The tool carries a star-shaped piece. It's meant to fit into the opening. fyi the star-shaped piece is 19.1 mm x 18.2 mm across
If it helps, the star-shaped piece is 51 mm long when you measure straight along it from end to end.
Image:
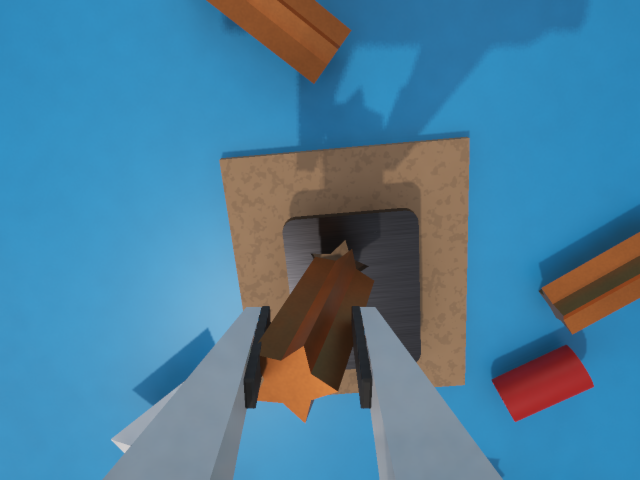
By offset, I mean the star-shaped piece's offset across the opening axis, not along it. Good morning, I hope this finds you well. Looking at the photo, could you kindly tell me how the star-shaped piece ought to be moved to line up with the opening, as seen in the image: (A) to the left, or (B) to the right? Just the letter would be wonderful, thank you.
A

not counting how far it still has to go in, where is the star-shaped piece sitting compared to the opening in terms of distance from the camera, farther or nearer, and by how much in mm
nearer, 2.4 mm

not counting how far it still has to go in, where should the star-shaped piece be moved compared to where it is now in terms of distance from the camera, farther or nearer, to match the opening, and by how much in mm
farther, 2.4 mm

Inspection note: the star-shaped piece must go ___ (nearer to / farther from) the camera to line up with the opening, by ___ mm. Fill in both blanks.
Farther from, 2.4 mm

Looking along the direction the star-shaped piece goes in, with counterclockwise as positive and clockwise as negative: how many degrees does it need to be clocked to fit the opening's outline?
5°

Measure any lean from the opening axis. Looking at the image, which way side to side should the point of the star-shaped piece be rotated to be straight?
Left

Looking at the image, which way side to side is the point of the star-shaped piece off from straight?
Right
